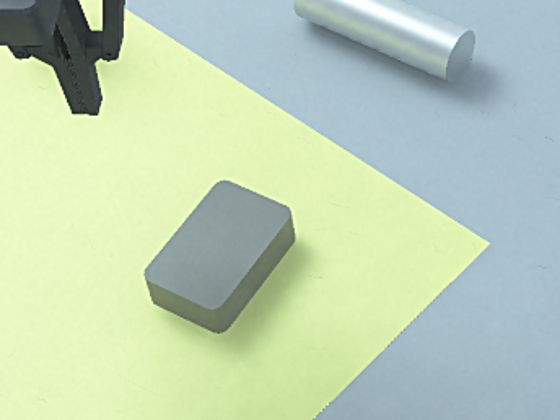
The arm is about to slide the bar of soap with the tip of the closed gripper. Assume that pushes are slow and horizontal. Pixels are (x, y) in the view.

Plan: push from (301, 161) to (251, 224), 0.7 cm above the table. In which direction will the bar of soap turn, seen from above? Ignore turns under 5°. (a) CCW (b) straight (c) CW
b
